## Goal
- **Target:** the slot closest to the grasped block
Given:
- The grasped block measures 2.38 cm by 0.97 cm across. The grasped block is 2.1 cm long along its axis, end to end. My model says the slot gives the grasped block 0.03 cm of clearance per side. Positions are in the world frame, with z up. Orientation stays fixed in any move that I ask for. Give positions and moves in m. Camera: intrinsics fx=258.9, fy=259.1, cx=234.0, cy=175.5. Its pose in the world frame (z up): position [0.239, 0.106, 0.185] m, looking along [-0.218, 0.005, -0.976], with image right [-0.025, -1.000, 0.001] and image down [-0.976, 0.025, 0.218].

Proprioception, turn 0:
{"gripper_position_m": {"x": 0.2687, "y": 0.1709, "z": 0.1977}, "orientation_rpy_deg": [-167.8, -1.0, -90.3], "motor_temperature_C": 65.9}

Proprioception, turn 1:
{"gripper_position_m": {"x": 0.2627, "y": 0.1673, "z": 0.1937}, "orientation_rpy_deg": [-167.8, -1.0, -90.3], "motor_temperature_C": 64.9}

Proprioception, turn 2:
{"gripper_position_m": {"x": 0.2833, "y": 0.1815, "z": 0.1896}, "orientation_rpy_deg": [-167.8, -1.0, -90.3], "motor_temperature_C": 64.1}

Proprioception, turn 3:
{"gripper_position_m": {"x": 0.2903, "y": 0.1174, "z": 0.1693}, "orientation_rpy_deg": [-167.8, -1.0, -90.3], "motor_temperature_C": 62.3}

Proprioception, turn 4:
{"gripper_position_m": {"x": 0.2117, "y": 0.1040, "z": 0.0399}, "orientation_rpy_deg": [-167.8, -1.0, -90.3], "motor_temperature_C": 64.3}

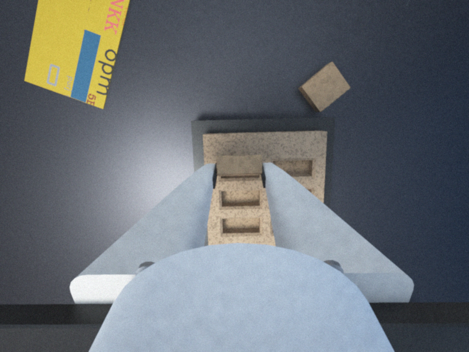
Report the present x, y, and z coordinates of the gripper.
{"x": 0.2117, "y": 0.1040, "z": 0.0399}

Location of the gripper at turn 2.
{"x": 0.2833, "y": 0.1815, "z": 0.1896}
